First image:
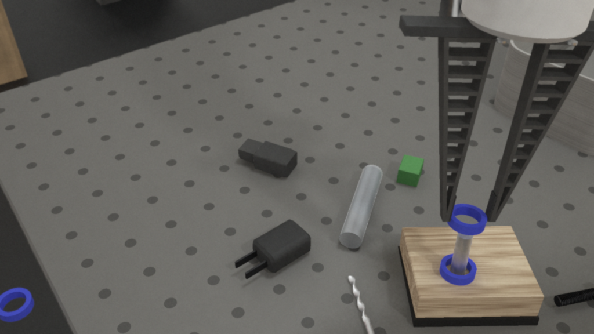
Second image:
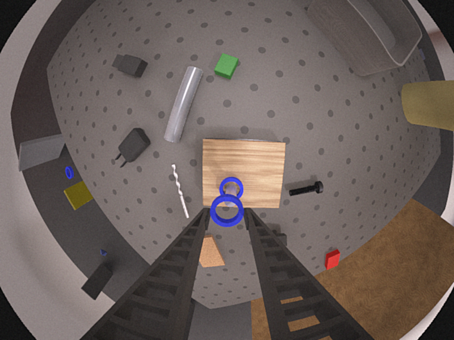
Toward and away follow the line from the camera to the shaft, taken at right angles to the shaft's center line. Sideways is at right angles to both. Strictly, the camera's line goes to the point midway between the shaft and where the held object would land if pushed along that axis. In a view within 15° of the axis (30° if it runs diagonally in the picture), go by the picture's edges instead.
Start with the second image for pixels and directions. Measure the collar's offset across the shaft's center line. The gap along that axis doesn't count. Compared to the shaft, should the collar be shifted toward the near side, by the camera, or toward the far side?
Toward the near side, 1.9 mm.
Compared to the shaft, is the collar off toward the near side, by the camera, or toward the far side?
Toward the far side, 1.9 mm.
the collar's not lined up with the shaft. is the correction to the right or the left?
to the right
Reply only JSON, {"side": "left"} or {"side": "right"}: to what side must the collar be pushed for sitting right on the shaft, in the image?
{"side": "right"}
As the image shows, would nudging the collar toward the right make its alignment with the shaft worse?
No
